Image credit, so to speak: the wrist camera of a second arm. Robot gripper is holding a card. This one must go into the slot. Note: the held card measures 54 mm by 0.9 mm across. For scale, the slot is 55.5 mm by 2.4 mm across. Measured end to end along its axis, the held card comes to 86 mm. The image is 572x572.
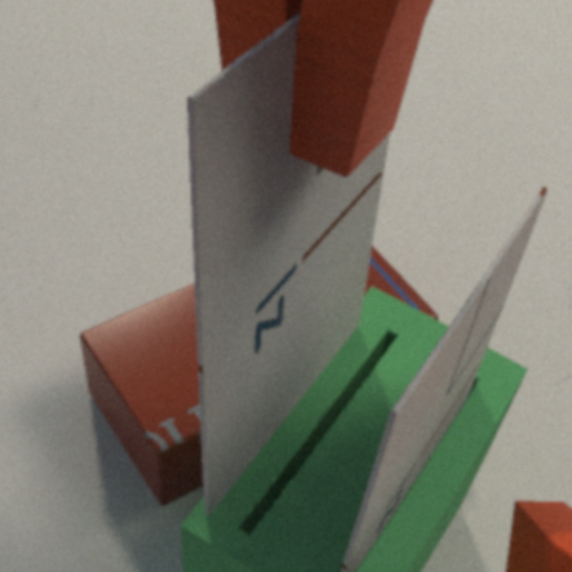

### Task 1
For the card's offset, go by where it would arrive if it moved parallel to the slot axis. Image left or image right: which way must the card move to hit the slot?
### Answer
Image right
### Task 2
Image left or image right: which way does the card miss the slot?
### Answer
Image left
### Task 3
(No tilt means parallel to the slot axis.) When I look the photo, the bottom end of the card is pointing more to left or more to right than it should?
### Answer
right
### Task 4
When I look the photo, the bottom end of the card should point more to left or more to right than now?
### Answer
left
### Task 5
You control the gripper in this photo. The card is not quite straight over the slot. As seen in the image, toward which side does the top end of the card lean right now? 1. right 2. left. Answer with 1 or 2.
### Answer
2
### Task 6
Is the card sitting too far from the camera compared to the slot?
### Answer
Yes
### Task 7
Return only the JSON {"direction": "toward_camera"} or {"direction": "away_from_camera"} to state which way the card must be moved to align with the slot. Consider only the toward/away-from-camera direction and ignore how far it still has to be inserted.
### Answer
{"direction": "toward_camera"}
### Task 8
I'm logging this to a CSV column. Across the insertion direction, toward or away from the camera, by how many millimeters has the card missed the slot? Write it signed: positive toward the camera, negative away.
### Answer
-1
